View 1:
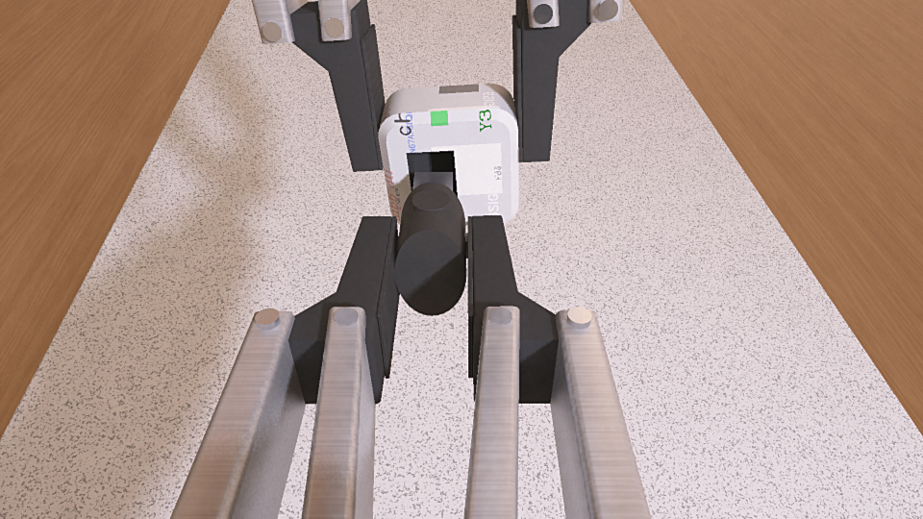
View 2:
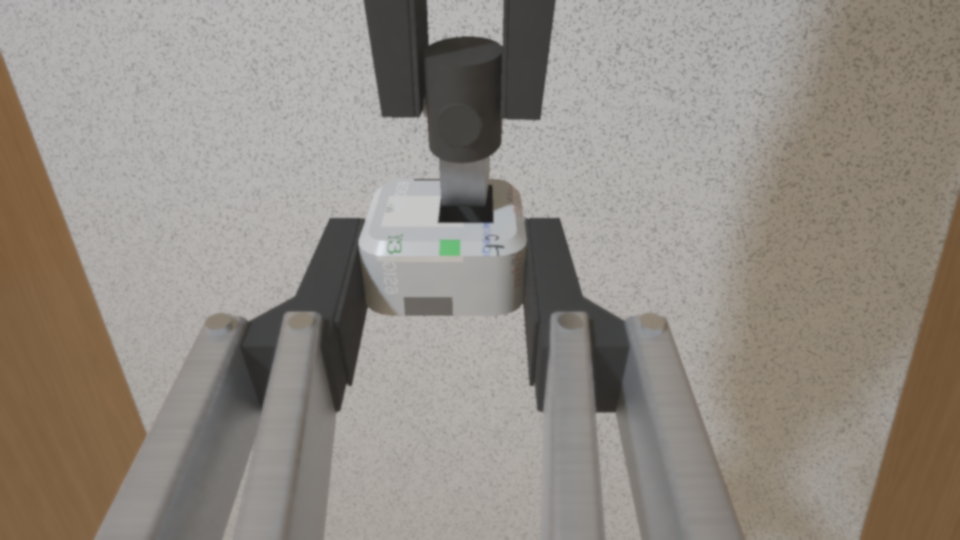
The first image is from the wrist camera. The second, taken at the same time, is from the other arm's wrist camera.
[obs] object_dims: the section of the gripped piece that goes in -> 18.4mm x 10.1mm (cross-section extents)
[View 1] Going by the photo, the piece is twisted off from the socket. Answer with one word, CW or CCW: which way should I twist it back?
CCW
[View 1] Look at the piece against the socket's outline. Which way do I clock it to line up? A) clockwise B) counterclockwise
B
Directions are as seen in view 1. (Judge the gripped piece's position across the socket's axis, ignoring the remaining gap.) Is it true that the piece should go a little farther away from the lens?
No
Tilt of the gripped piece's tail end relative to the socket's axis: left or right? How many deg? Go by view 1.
Right, 0.6 degrees
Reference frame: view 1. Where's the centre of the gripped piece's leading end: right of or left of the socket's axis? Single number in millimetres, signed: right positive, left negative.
1
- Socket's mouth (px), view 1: (433, 185)
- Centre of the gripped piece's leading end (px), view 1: (434, 199)
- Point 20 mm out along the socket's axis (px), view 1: (430, 228)
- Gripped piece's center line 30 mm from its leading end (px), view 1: (431, 268)
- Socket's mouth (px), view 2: (466, 202)
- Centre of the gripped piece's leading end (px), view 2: (466, 189)
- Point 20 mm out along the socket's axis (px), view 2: (465, 120)
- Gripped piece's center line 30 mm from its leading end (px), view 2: (463, 62)
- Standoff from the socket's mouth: 2 mm
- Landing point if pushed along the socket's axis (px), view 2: (466, 196)
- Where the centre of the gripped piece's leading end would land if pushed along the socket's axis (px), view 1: (434, 195)
